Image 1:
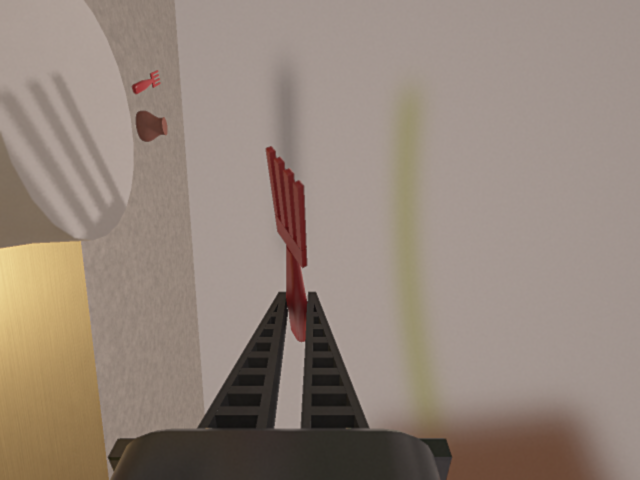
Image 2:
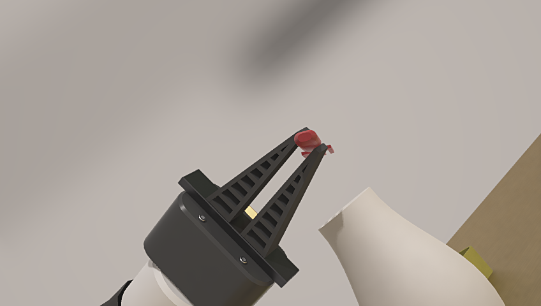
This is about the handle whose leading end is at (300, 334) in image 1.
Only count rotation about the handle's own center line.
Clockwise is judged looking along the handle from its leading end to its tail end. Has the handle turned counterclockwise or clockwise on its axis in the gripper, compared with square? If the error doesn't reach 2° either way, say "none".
Clockwise
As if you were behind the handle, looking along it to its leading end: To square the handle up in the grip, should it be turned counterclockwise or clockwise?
Clockwise
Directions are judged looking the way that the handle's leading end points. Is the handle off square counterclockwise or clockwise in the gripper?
Counterclockwise
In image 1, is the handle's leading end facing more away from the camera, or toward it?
Away
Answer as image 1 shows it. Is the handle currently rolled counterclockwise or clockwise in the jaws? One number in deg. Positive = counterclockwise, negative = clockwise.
31
